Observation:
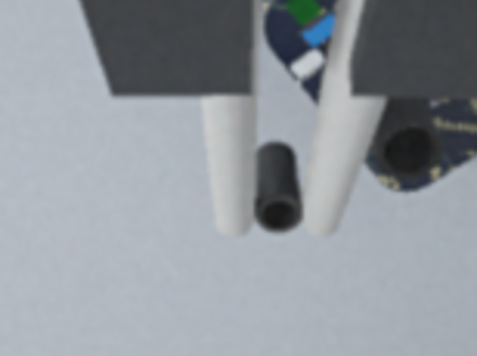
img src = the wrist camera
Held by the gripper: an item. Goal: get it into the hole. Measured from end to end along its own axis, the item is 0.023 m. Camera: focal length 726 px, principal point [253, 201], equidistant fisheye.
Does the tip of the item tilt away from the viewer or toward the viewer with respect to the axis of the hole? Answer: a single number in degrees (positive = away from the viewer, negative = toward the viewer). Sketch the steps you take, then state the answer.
Tip at [274, 159]
20 mm back along its center line: [278, 206]
If it were straight, that would be at [278, 205]
The difference has a component of 0.5 px away from the viewer
At about 3.61 px/mm, that's 0.5 / 3.61 = 0.1 mm
Its back end leans asin(0.1 / 20) = 0° that way
=> 0
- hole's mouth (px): [410, 151]
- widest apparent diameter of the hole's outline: 53 px
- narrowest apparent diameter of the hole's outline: 44 px
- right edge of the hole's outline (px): [435, 146]
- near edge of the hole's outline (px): [406, 129]
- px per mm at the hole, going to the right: 3.9
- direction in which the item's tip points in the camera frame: [-0.02, -0.58, 0.82]
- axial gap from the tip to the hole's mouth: 1.1 mm
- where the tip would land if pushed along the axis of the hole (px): [274, 157]
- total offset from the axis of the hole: 34.6 mm
